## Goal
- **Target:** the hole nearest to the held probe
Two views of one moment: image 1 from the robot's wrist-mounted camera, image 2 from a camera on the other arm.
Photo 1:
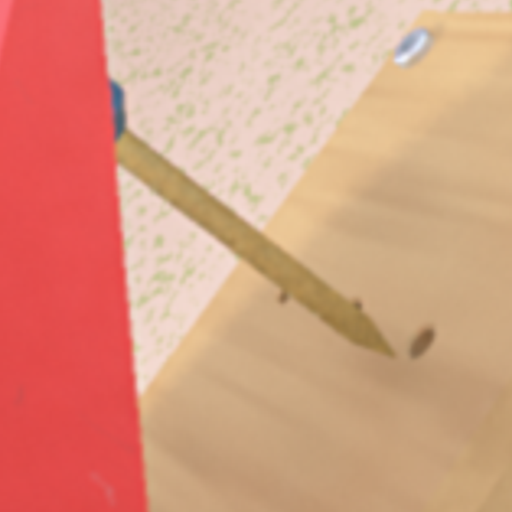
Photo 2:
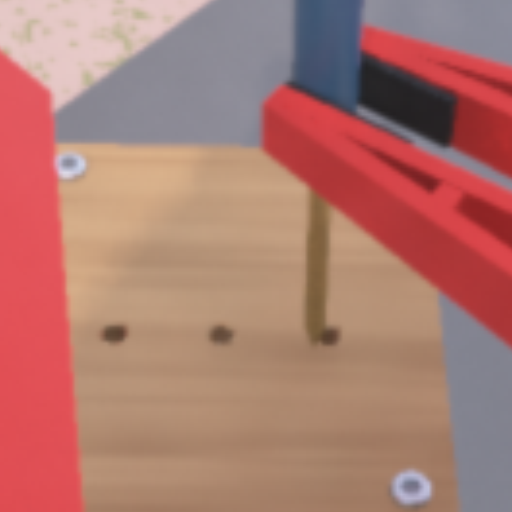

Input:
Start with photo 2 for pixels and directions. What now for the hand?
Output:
Move the held probe 2 mm right and 2 mm farther from the camera. Then push it straight in.
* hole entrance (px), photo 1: (419, 341)
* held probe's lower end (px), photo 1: (394, 356)
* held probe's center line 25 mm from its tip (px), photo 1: (164, 178)
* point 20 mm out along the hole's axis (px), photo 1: (243, 194)
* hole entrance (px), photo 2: (328, 334)
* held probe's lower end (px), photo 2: (313, 345)
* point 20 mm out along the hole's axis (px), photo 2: (336, 221)
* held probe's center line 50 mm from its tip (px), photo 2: (327, 32)
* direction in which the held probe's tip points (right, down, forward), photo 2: [-0.03, 0.69, 0.72]
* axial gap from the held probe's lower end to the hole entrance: 0 mm
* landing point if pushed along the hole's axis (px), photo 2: (313, 346)
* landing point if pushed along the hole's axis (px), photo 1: (395, 356)
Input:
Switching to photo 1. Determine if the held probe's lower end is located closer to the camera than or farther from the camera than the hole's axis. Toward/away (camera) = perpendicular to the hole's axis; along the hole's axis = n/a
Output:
farther
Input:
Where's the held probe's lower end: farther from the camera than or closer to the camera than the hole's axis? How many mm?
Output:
farther, 2 mm
